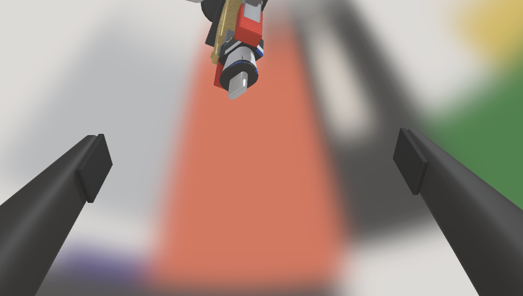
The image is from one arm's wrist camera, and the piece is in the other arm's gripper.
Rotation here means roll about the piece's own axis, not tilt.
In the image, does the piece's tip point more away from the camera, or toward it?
Toward

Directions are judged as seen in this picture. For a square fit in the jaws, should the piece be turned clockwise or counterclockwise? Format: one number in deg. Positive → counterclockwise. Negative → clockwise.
26

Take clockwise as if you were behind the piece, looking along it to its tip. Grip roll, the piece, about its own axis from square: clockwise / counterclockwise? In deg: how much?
26° counterclockwise

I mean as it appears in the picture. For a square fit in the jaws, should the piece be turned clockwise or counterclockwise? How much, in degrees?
26° counterclockwise

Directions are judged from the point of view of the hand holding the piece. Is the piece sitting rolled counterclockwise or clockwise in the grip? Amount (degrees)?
26° counterclockwise
